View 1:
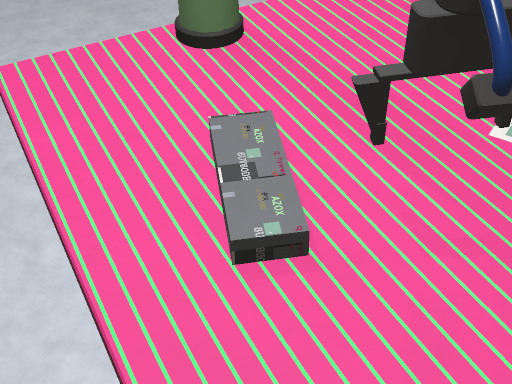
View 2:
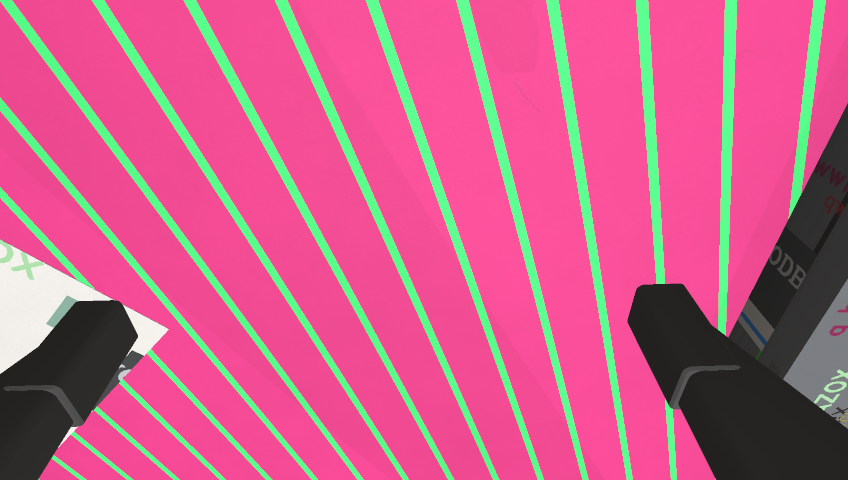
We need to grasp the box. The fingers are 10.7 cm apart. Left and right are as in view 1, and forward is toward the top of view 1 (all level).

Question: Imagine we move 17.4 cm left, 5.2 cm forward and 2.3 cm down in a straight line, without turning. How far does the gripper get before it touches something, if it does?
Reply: All the way
